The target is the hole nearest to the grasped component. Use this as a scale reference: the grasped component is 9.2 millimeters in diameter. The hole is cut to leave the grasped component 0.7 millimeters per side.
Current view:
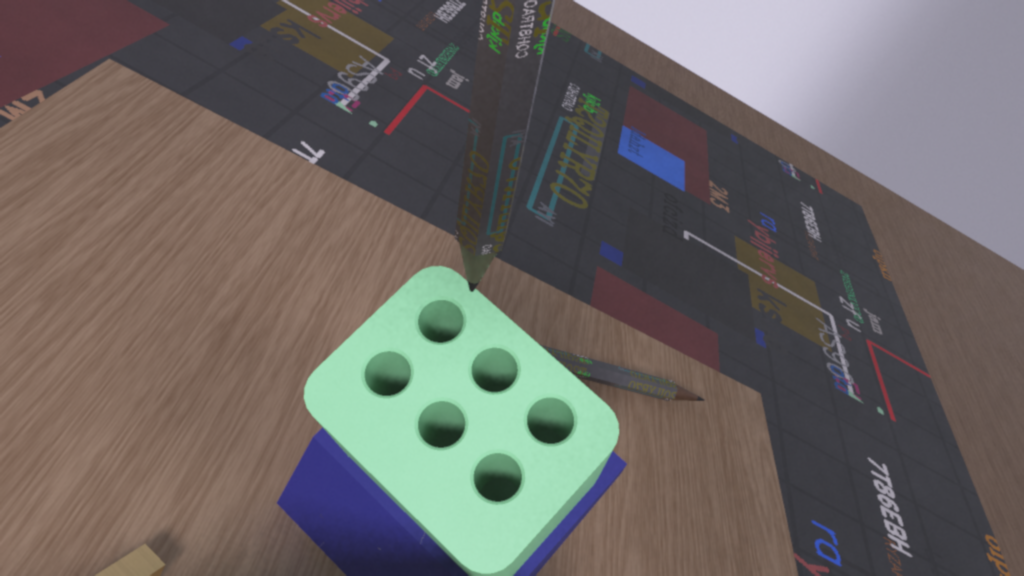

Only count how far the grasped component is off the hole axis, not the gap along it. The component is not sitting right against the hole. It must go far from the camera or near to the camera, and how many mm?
Near to the camera, by 3.0 mm.

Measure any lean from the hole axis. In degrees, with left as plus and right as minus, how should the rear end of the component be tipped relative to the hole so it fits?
+8°

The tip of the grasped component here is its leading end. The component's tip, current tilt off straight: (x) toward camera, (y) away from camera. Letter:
x

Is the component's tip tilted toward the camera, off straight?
Yes.

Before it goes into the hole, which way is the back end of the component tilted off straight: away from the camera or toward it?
The back end is tilted 8° away from the camera.

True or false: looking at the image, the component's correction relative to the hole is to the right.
True
